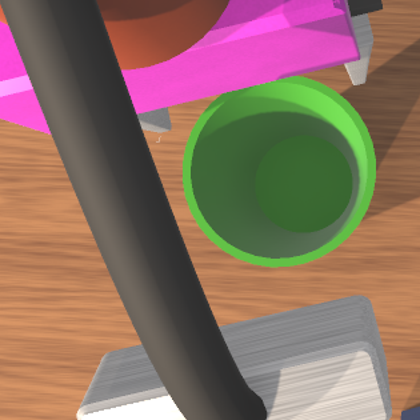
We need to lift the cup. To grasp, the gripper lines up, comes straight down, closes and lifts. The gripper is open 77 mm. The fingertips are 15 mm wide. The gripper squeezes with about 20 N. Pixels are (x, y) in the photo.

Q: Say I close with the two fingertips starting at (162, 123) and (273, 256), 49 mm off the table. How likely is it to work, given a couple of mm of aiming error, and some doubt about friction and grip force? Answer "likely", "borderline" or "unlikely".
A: unlikely
